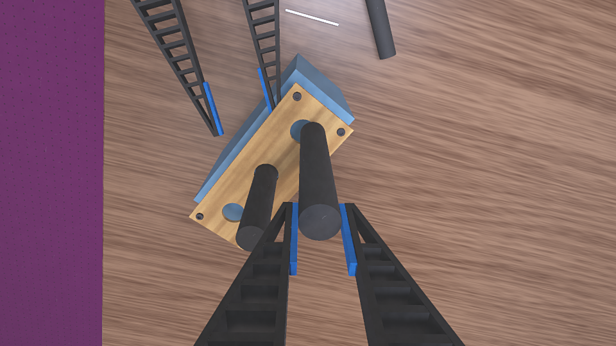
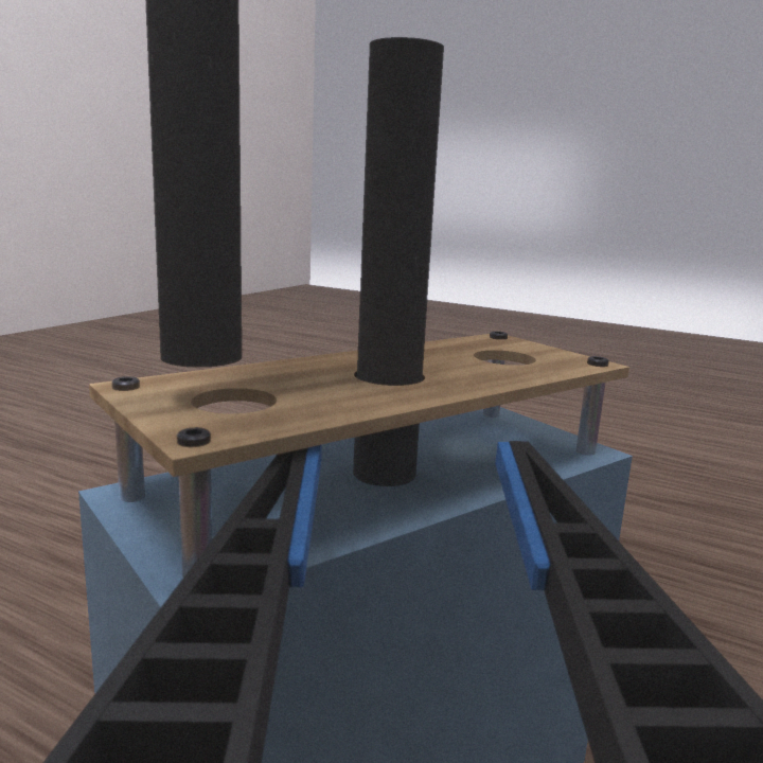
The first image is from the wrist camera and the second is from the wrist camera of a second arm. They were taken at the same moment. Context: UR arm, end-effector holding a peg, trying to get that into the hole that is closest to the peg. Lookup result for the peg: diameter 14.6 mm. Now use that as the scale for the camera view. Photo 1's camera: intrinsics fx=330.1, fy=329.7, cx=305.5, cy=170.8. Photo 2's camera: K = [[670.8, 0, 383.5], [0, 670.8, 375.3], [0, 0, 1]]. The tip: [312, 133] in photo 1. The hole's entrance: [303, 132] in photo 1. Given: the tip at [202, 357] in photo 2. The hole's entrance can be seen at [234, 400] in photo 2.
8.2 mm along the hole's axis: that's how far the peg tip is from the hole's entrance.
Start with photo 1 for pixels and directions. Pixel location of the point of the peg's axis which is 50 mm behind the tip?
[315, 170]
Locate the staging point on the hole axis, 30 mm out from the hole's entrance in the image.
[303, 150]
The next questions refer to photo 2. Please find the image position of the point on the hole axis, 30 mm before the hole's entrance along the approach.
[232, 238]
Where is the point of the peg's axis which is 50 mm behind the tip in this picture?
[194, 64]
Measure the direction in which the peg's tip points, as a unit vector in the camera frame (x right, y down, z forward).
[-0.05, 0.96, 0.27]
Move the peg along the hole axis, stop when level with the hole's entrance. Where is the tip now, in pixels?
[203, 399]
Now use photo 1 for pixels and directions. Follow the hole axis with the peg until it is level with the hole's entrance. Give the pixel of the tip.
[312, 129]
